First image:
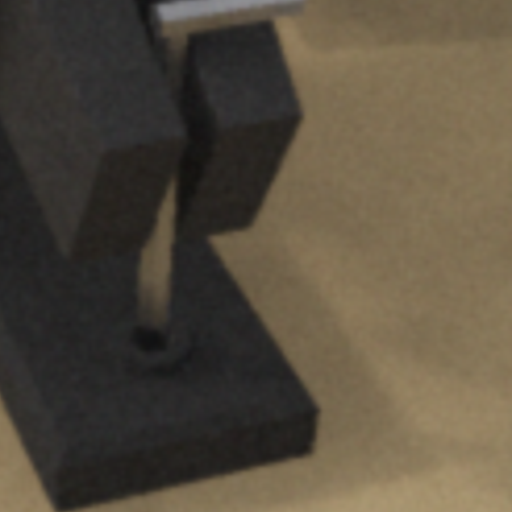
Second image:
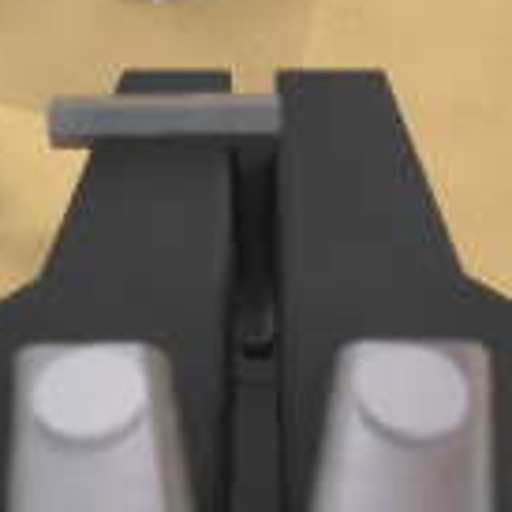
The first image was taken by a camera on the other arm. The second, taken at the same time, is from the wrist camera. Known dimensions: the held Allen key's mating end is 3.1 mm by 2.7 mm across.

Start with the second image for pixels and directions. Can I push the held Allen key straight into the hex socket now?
Yes. It's lined up and straight, so slide it straight in.
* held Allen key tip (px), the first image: (152, 318)
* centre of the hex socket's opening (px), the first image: (151, 338)
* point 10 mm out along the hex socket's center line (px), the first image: (157, 256)
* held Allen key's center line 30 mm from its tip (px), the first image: (170, 51)
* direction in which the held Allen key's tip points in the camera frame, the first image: [-0.03, 0.81, 0.58]
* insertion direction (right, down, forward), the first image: [-0.04, 0.81, 0.59]
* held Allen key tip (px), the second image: (256, 330)
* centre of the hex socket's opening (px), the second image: (256, 340)
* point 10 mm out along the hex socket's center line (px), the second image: (255, 295)
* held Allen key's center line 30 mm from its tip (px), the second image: (253, 150)
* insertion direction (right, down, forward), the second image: [-0.01, 0.51, 0.86]
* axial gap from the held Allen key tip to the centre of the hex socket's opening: 2 mm
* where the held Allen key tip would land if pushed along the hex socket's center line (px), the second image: (256, 340)
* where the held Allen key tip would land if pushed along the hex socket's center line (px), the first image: (151, 338)
